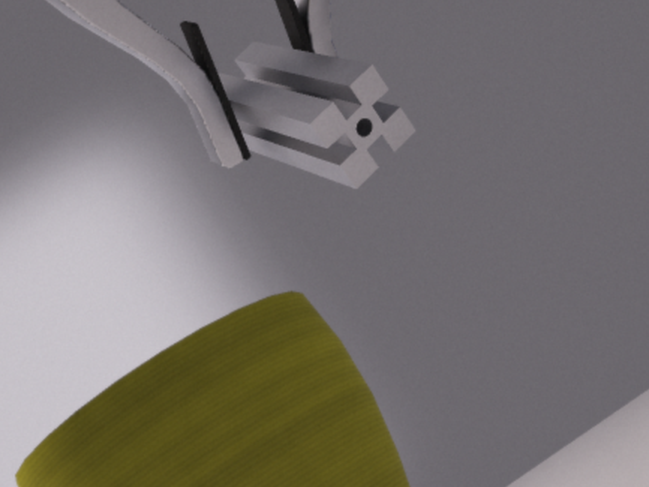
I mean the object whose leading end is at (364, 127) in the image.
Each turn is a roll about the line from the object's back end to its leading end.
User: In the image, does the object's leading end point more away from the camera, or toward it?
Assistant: toward
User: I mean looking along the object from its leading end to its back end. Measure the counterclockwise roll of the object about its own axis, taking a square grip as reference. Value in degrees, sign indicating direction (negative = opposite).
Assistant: 15
